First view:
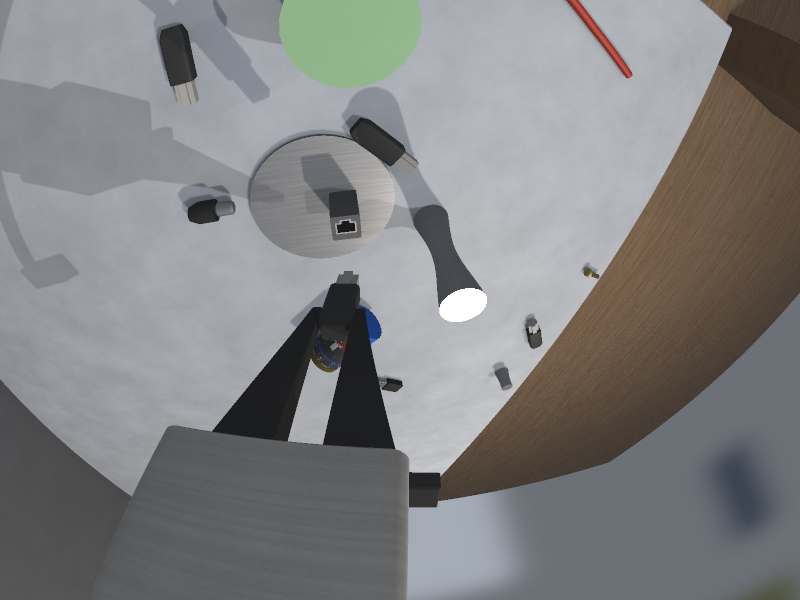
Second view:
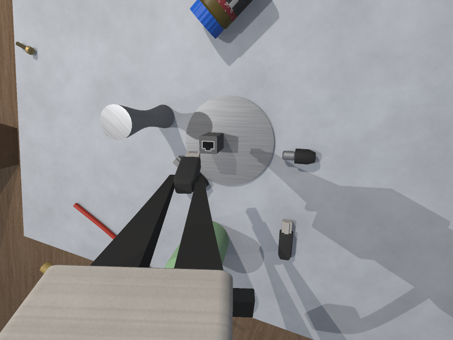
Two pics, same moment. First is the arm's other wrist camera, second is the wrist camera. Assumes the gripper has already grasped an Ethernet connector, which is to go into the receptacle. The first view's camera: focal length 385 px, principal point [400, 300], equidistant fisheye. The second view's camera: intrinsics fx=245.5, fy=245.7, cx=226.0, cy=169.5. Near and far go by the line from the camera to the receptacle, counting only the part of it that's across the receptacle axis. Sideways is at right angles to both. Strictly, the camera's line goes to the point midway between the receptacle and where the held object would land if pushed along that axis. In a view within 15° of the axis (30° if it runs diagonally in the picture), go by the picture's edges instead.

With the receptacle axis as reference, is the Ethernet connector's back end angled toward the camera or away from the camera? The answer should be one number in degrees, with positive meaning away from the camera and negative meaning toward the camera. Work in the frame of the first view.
-16
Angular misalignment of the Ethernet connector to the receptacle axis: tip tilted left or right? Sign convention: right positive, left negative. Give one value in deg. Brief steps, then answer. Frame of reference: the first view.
Tip at [349, 279]
50 mm back along its center line: [334, 330]
If it were straight, that would be at [356, 350]
The difference has a component of 19.5 px left
At about 2.1 px/mm, that's 19.5 / 2.1 = 9.3 mm
Its back end leans asin(9.3 / 50) = 11° that way, so its tip points right
=> +11
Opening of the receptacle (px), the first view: [346, 227]
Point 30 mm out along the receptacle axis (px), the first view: [348, 256]
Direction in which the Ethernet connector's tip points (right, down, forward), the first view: [0.03, -0.52, 0.85]
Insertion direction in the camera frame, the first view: [-0.16, -0.73, 0.67]
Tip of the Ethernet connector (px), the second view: [193, 154]
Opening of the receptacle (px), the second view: [208, 145]
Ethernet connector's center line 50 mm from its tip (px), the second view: [183, 187]
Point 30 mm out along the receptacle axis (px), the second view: [199, 150]
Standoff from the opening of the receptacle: 49.5 mm
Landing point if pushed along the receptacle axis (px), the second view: [209, 145]
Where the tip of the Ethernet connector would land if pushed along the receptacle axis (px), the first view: [344, 228]
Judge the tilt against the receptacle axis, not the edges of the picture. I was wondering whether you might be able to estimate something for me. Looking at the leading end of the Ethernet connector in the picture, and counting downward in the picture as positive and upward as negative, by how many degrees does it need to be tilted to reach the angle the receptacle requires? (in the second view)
+19°
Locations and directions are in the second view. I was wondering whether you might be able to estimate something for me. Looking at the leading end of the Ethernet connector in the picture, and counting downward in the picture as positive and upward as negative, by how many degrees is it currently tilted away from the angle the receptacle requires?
-19°
